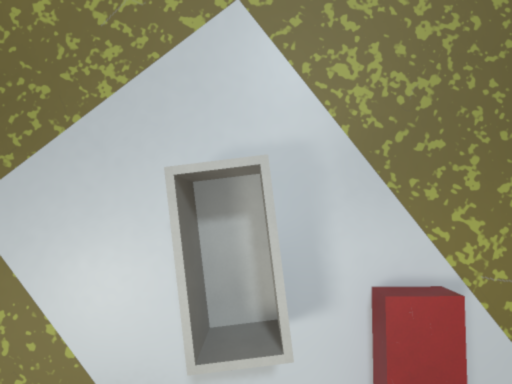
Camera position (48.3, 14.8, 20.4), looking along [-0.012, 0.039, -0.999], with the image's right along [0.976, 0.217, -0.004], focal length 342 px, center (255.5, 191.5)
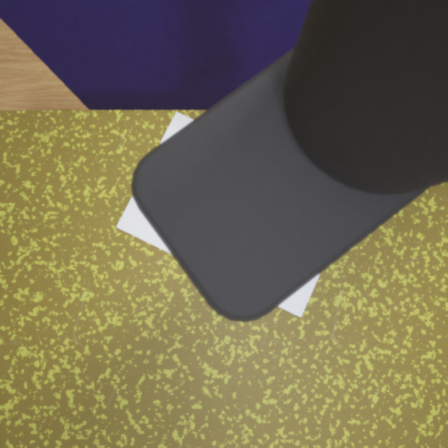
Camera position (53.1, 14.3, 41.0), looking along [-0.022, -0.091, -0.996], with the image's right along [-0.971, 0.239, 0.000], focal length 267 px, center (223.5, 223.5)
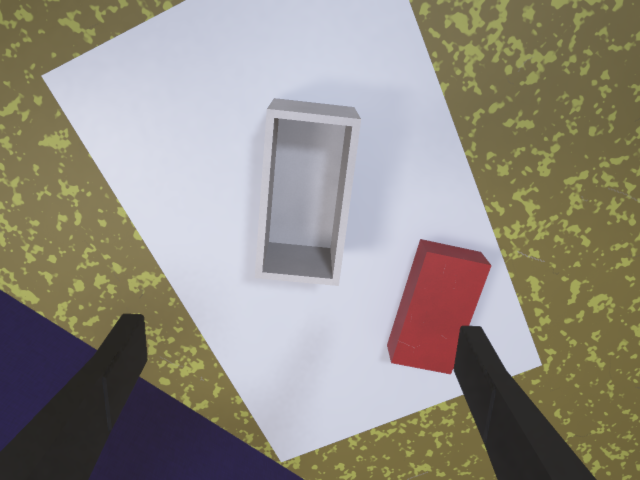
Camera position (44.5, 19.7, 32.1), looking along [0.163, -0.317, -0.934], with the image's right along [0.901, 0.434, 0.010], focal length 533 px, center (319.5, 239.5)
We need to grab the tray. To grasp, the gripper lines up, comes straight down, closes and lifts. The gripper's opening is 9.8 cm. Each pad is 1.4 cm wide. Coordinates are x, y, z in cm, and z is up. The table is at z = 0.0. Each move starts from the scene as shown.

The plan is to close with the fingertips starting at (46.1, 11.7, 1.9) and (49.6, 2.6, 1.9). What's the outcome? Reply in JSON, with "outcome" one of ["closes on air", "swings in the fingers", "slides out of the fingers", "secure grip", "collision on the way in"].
{"outcome": "collision on the way in"}

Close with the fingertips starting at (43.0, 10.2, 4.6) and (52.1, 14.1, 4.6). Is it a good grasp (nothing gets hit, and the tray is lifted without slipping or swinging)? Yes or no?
Yes

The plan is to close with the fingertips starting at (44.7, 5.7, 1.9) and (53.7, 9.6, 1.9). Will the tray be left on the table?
No
